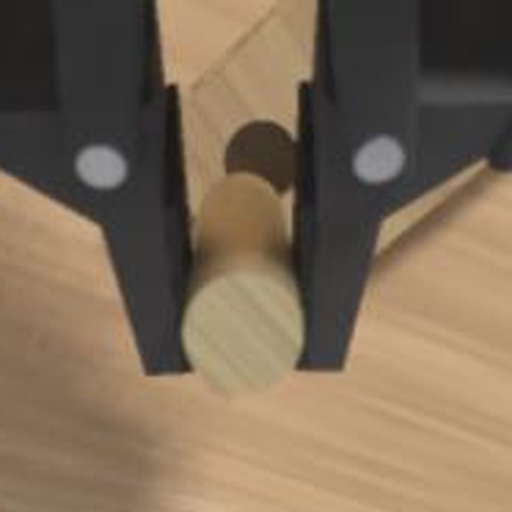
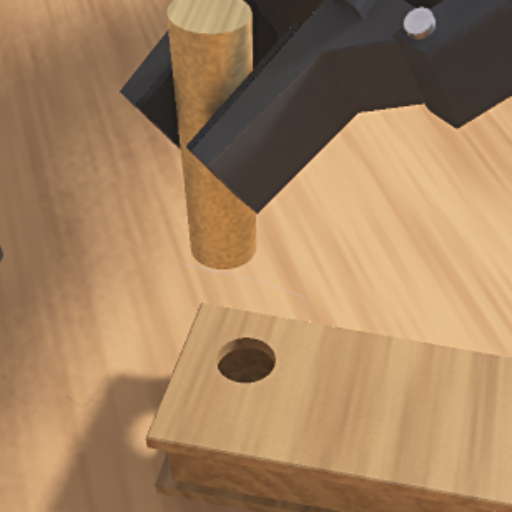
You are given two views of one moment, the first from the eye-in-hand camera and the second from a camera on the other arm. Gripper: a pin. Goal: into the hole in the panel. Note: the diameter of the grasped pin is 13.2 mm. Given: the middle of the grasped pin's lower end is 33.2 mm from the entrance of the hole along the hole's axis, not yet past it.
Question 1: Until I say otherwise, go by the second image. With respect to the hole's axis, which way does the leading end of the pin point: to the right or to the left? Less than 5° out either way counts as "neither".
neither
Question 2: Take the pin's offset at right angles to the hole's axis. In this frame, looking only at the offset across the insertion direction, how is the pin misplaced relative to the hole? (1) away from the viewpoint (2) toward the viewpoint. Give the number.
1
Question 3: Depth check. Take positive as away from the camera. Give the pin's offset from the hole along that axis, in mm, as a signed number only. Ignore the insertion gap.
+2.3
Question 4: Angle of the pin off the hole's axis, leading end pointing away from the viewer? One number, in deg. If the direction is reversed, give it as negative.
0
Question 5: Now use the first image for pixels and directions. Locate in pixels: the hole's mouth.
(261, 164)
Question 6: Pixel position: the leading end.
(241, 221)
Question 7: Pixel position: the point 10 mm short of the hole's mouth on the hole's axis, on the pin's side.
(263, 176)
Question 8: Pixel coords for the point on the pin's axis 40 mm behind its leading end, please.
(242, 306)
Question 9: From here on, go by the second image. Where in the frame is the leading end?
(223, 246)
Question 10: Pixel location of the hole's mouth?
(246, 359)
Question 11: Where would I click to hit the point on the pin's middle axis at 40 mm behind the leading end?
(212, 68)
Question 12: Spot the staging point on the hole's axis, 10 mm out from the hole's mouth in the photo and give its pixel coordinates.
(244, 331)
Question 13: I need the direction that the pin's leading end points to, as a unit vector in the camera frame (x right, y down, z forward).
[-0.08, 0.65, 0.76]
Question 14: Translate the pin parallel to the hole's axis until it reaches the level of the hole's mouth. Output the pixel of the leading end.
(230, 353)
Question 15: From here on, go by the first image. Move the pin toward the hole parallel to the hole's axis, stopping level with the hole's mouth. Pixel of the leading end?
(240, 174)
